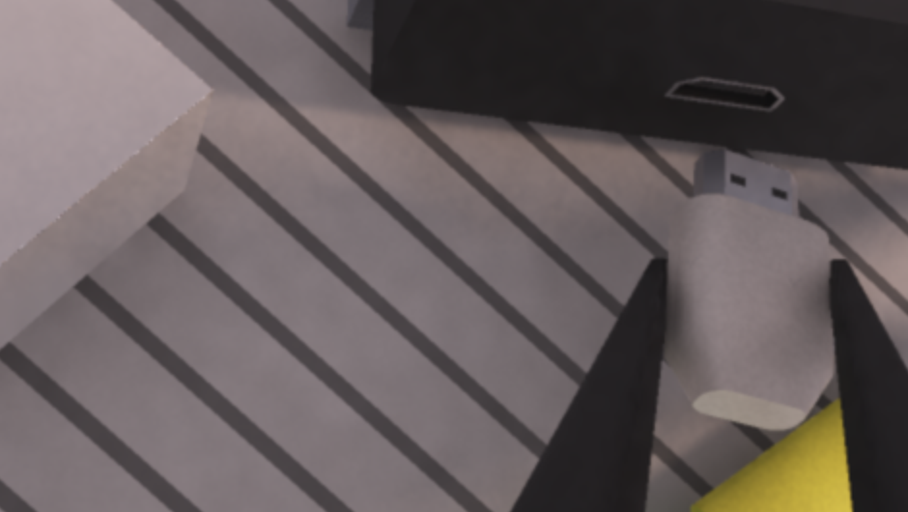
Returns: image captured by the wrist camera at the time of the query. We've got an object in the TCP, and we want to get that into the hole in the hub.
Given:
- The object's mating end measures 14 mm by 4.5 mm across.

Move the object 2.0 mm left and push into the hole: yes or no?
No. Swing the object's tail end 4 degrees right and 12 degrees away from the camera, pivoting on its tip. Twist it 4 degrees counterclockwise, as seen from its tail end. Then make that move, and push it straight in.

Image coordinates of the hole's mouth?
(728, 93)

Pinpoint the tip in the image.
(749, 168)

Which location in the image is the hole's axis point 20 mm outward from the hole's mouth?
(739, 234)

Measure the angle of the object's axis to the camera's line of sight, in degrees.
55

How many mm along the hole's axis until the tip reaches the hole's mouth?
10.8 mm

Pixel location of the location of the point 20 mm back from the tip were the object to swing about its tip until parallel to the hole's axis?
(762, 316)

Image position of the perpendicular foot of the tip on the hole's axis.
(734, 168)

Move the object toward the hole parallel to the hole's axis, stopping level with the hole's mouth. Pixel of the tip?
(743, 93)
